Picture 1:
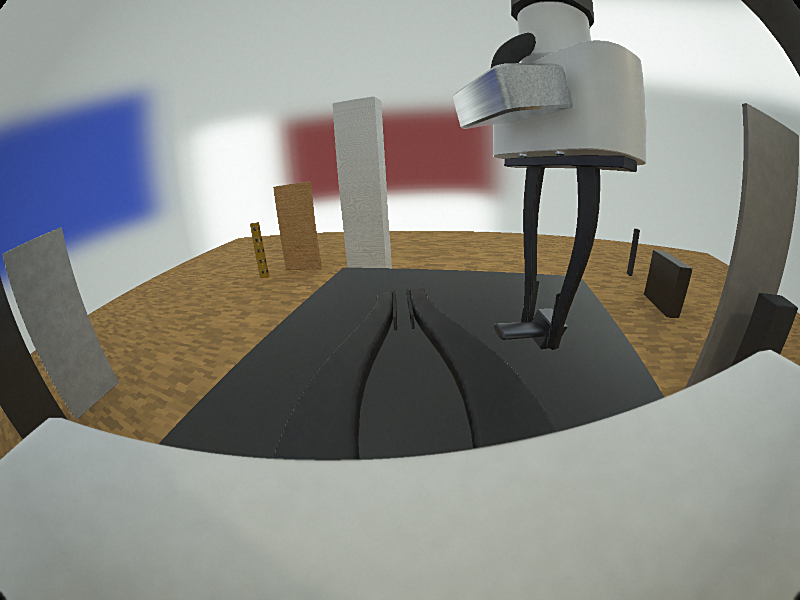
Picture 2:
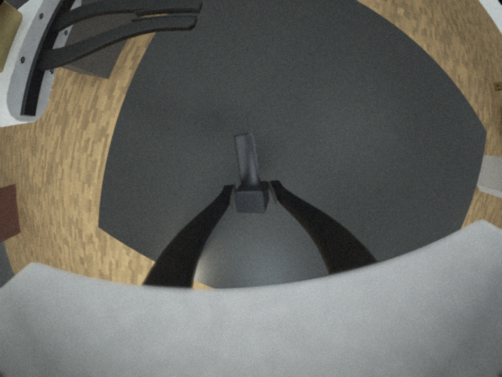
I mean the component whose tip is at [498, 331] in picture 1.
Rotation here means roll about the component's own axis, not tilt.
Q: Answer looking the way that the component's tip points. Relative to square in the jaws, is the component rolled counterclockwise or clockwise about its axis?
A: Counterclockwise
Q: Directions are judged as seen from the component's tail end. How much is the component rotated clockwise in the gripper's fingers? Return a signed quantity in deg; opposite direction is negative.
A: -15.6
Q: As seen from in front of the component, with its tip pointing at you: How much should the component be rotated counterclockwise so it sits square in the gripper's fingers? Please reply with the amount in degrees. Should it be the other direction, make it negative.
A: 15.6
